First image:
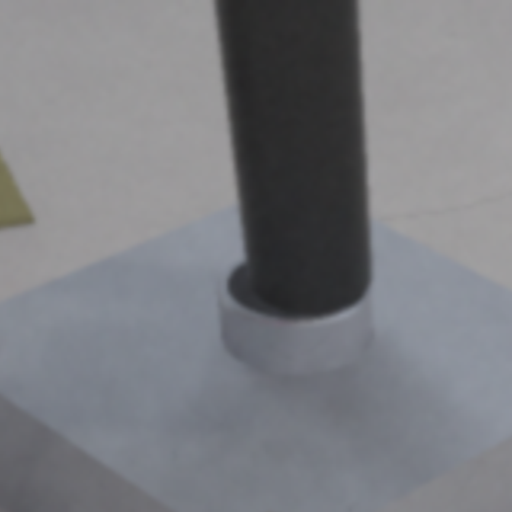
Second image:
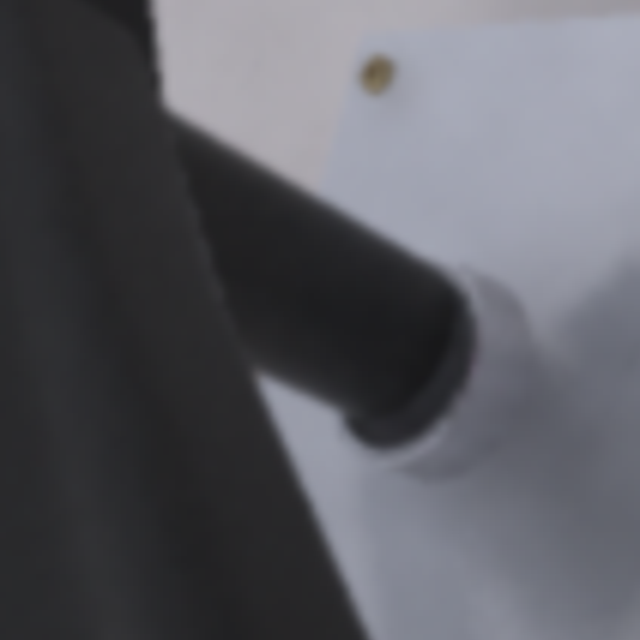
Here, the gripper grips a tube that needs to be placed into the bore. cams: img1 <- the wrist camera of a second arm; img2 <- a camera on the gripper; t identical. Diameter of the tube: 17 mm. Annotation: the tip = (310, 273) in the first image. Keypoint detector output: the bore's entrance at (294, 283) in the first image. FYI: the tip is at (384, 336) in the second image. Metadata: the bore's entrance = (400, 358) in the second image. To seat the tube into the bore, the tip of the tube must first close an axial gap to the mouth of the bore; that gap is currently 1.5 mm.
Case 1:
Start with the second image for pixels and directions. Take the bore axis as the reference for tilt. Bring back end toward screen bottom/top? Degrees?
Toward screen bottom, 6°

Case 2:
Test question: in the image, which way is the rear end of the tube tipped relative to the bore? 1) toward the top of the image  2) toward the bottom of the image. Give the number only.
1

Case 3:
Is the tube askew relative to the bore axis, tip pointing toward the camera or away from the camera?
away

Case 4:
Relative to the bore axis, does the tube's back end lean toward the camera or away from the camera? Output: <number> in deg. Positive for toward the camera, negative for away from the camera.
+5

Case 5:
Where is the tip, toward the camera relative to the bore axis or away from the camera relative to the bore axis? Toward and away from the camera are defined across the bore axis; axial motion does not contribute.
away

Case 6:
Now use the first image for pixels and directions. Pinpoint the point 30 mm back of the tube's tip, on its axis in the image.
(291, 56)

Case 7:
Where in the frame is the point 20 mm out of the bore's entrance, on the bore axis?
(284, 134)

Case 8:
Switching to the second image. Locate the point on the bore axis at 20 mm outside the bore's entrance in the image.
(240, 301)

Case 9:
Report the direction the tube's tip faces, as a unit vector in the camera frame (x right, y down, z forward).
[0.77, 0.43, 0.48]

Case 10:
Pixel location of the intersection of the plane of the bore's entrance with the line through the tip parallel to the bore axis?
(394, 340)

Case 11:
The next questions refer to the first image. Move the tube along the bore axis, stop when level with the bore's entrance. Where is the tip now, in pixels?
(310, 284)

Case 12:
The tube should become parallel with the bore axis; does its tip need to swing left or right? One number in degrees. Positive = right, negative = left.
-1
